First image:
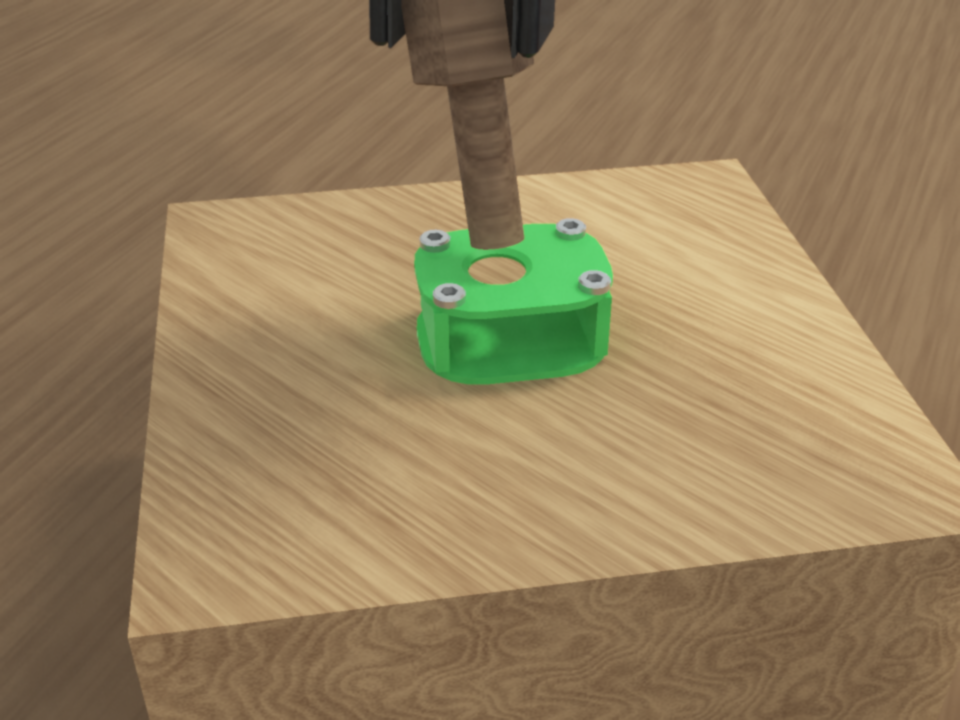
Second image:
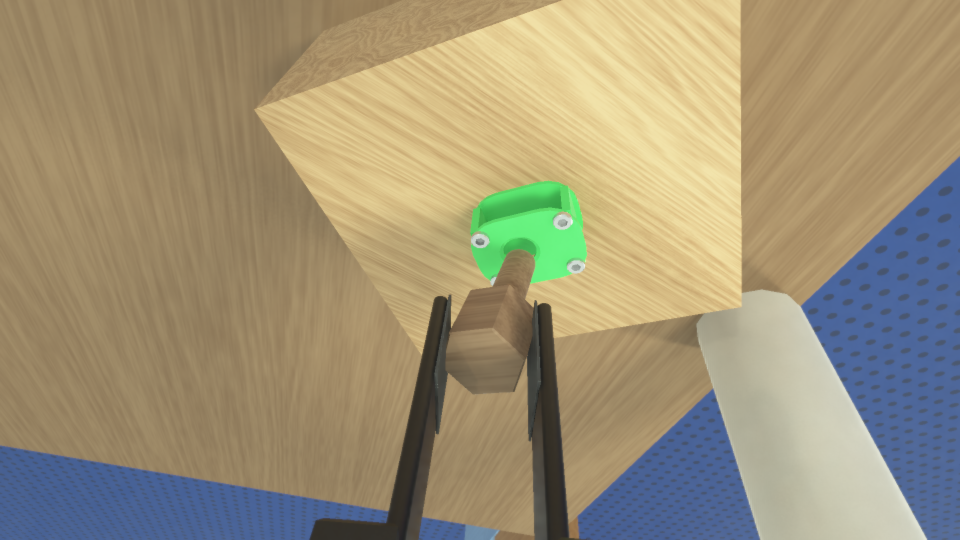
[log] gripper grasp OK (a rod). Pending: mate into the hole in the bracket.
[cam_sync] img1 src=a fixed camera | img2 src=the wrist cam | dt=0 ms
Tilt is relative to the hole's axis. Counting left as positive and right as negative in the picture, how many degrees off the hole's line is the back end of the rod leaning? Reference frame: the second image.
10°
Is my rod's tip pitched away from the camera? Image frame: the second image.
Yes.
